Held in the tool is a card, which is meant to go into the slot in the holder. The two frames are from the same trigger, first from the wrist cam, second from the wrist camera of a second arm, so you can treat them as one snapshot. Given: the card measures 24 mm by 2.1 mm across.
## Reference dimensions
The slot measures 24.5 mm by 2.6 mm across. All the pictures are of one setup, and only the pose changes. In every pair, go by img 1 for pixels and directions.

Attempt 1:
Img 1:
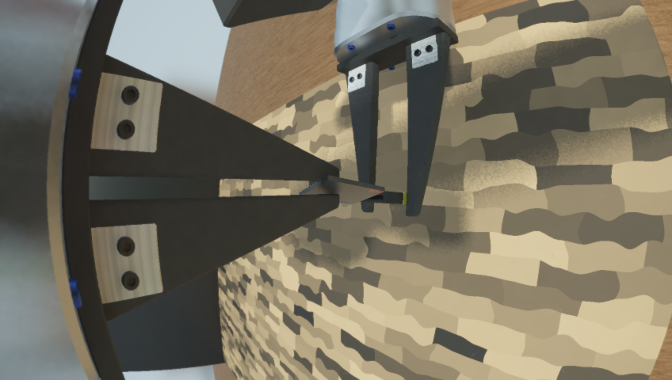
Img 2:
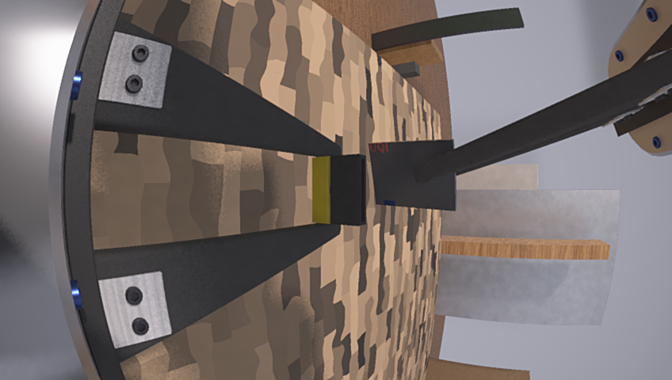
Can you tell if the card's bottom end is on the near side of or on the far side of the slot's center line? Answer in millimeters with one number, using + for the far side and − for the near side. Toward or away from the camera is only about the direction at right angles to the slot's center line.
-6.1
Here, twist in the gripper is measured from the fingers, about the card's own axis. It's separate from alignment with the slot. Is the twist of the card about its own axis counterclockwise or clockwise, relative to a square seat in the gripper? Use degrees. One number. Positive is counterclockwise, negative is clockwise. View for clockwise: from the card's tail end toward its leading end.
17.3
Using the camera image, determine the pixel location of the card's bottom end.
[368, 196]
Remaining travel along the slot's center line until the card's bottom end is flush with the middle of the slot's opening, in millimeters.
4.5 mm

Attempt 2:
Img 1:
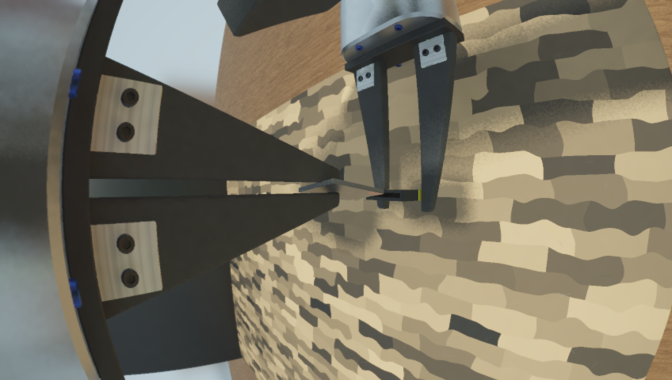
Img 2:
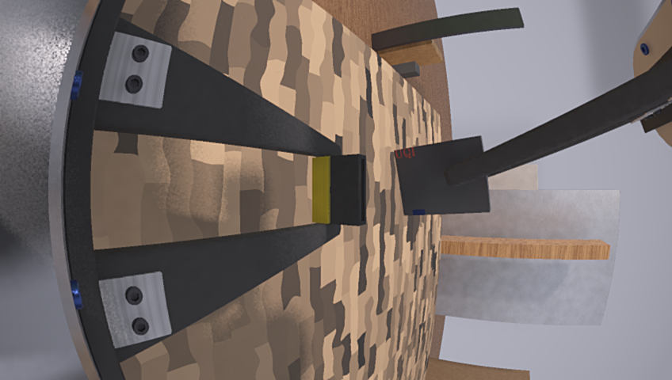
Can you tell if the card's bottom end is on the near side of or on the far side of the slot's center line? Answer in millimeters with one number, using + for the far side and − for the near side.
-2.5
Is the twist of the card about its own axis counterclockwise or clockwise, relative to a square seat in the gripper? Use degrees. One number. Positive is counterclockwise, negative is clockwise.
9.3
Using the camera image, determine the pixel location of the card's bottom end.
[365, 195]
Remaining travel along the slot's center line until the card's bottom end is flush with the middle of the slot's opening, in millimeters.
15.5 mm

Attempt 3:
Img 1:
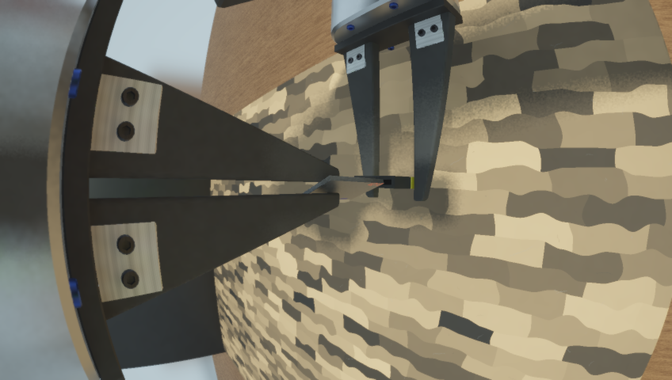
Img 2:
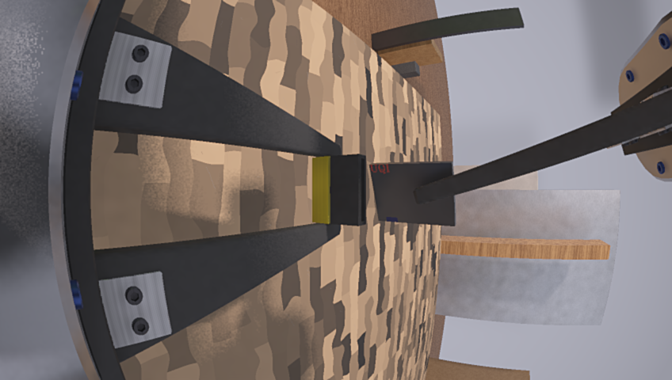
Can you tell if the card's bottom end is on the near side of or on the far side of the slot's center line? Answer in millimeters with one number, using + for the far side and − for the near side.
1.2
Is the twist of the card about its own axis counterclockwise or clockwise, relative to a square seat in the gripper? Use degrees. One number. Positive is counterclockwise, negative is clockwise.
20.0
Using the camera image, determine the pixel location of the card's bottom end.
[366, 189]
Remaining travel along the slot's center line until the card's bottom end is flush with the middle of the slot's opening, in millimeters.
3.1 mm
